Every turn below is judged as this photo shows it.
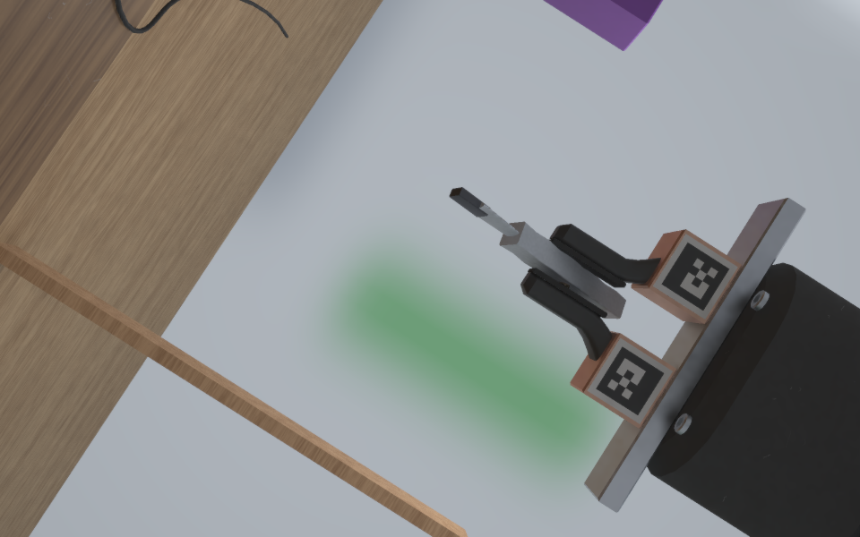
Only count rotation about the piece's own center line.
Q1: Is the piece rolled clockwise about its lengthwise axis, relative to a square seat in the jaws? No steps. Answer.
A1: No
